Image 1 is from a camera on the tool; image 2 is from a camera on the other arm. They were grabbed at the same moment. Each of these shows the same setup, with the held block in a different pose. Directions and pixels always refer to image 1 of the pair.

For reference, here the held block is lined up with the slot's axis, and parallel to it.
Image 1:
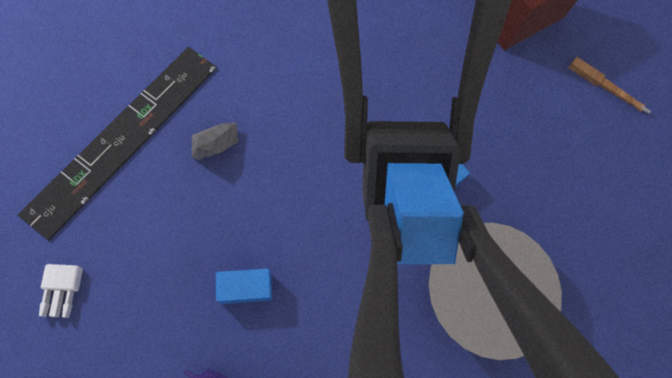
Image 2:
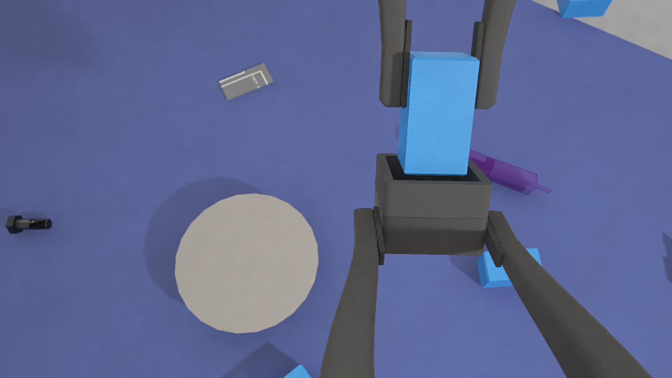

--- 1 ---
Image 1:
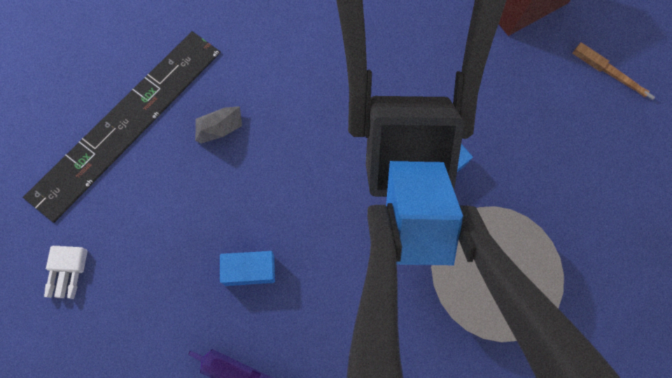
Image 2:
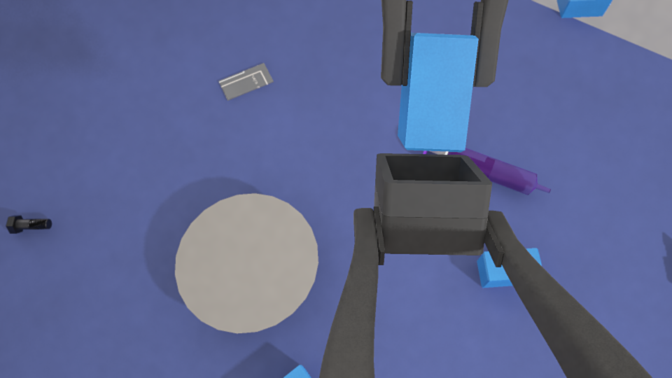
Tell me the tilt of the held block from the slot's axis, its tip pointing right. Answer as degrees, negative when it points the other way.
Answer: 2
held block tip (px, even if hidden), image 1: (413, 183)
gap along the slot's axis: 5.8 mm
